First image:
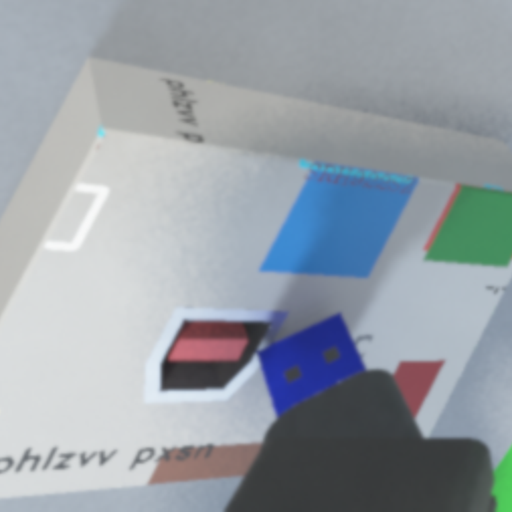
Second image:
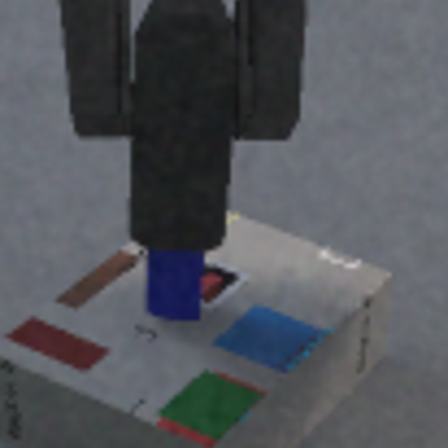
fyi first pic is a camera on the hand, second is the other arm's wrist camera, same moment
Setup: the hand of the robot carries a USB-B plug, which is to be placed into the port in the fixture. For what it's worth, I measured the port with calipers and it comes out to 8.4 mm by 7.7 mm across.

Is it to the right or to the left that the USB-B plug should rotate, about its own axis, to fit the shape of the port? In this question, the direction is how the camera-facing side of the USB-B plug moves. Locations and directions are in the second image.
Left

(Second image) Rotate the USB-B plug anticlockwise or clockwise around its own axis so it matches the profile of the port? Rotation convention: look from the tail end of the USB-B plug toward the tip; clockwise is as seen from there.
Clockwise

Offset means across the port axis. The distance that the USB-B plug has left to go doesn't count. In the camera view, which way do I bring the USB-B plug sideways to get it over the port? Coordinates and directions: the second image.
To the right

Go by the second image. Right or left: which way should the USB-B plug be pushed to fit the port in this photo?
It should be pushed to the right.

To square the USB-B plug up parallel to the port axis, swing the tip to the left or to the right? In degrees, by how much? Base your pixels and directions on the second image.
Right, 3°

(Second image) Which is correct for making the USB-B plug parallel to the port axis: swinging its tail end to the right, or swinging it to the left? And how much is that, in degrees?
Left, 3°

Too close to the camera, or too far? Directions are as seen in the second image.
Too close.

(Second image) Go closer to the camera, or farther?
Farther.
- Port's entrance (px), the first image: (210, 355)
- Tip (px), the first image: (305, 356)
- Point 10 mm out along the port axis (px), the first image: (230, 428)
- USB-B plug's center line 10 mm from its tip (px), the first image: (331, 421)
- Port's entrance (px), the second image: (202, 281)
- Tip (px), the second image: (172, 304)
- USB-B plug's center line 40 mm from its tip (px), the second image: (188, 28)
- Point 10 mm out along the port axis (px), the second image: (203, 219)
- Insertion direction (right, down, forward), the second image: [-0.08, 0.74, 0.66]
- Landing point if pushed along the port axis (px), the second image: (172, 311)
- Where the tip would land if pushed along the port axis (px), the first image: (302, 348)
